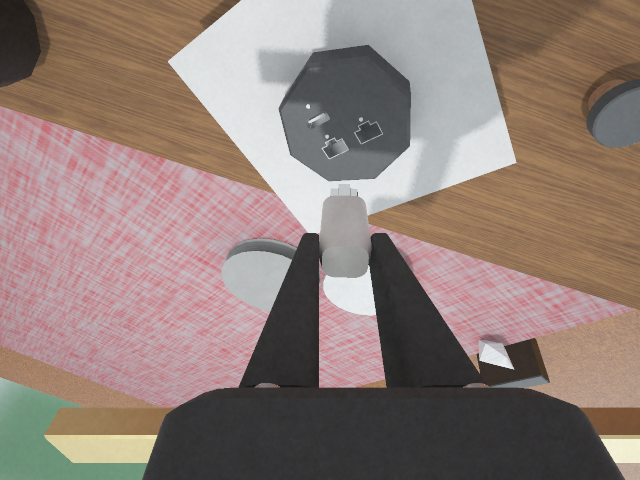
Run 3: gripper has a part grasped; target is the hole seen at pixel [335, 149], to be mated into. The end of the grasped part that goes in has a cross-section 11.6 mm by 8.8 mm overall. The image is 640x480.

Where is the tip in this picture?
[343, 195]
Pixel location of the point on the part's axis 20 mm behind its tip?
[344, 217]
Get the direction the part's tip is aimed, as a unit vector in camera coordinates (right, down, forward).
[0.05, -0.54, 0.84]
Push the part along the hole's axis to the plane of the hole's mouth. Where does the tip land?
[351, 144]
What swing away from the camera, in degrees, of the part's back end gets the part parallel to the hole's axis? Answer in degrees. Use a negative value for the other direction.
13
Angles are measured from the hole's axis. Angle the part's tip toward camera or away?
toward
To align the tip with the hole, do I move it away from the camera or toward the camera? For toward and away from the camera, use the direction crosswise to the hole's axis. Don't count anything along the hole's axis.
Away
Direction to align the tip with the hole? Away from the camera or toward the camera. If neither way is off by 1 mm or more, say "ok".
Away
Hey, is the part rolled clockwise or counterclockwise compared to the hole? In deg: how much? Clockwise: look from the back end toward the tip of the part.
31° clockwise
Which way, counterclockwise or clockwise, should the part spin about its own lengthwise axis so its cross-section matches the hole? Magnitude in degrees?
31° counterclockwise
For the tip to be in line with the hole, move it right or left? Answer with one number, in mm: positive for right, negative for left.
-8.0
